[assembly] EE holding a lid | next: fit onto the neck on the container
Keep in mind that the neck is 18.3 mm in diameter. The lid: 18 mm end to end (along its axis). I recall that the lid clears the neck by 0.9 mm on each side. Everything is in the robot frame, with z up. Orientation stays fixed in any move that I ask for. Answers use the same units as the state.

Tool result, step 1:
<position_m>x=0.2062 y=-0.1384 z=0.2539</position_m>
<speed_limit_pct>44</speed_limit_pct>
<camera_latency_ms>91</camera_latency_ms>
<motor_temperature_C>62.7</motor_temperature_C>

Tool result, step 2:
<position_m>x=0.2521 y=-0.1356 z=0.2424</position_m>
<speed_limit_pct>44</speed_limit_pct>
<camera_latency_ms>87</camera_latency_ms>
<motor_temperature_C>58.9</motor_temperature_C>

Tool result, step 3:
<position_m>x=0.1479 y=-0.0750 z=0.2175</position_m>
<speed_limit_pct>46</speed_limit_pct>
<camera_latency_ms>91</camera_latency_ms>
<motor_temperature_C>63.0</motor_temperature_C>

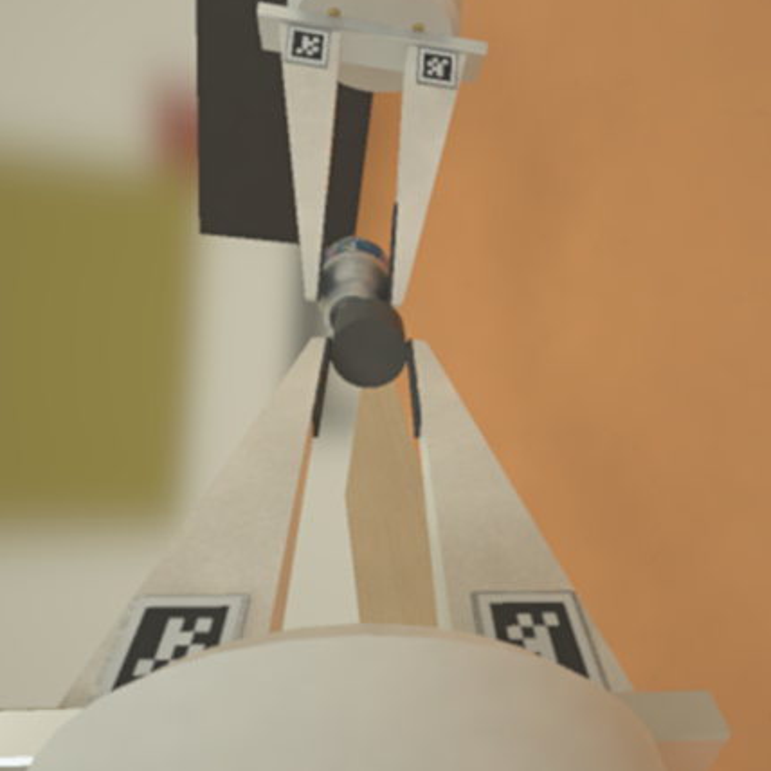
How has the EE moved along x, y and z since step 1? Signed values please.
x=-0.0583 y=0.0634 z=-0.0364
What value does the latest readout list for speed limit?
46%
